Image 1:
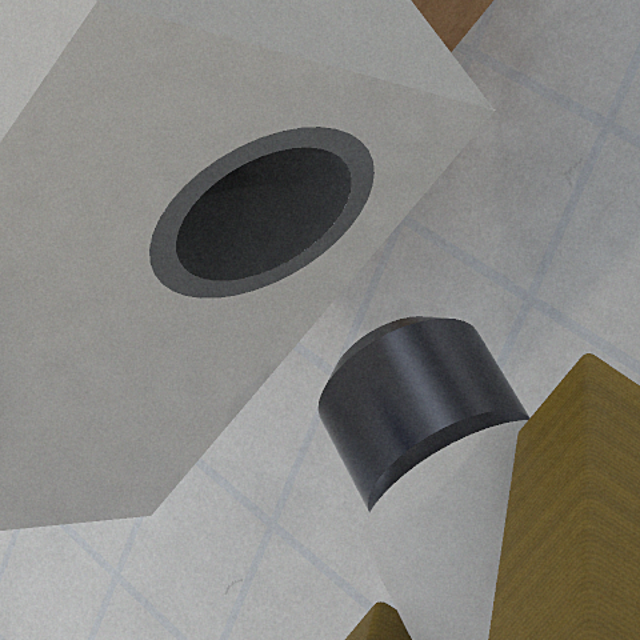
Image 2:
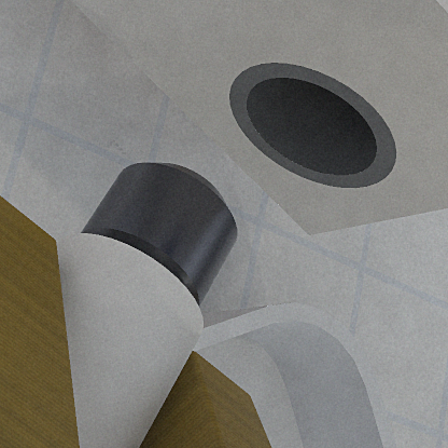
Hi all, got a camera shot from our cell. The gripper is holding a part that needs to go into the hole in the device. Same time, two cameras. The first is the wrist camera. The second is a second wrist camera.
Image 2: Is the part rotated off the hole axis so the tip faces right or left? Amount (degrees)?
left, 1°
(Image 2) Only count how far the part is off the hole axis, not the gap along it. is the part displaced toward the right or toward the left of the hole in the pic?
toward the left
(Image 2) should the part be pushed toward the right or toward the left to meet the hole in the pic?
toward the right
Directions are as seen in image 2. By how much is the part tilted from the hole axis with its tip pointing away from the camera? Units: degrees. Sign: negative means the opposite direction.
5
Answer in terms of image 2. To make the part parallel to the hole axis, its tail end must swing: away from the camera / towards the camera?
away
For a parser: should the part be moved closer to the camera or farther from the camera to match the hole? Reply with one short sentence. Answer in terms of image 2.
It should be moved closer to the camera.
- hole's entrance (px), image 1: (266, 215)
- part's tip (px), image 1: (389, 357)
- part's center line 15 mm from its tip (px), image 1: (471, 501)
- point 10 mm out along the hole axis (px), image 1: (325, 308)
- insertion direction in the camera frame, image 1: [-0.56, -0.73, 0.39]
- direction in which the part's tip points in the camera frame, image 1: [-0.50, -0.74, 0.45]
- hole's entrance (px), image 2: (310, 127)
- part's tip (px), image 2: (184, 195)
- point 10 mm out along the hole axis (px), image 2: (269, 195)
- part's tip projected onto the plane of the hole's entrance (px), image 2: (230, 123)
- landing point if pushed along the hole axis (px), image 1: (325, 258)
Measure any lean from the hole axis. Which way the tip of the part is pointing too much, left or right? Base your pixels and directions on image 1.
It points too much to the right.
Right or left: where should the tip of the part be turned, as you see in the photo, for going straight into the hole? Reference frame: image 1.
left
